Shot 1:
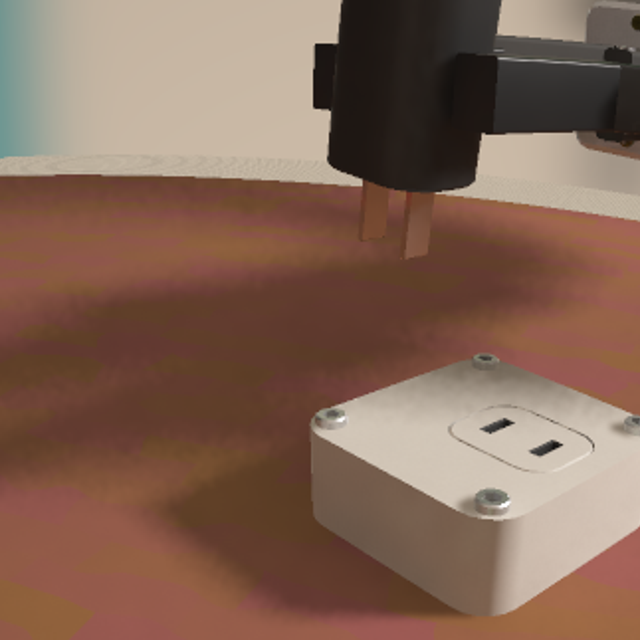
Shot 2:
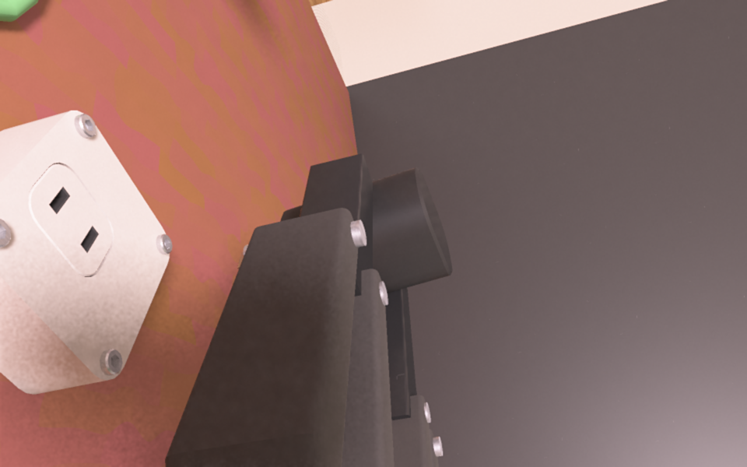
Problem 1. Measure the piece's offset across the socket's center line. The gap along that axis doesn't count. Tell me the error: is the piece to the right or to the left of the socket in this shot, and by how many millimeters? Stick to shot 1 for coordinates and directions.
To the left, 28.3 millimeters

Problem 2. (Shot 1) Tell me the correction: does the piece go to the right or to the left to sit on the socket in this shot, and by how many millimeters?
To the right, 28.3 millimeters

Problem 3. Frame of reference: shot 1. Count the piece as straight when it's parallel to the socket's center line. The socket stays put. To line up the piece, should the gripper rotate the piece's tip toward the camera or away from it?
Rotate the tip 4° toward the camera.

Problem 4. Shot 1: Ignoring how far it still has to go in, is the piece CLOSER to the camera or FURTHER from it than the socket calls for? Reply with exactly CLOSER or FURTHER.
FURTHER

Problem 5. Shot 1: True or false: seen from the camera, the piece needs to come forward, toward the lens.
True

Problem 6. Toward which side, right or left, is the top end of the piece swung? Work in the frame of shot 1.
right

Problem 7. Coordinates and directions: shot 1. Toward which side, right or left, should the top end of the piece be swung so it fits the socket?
left

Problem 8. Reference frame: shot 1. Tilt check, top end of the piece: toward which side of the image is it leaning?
Right
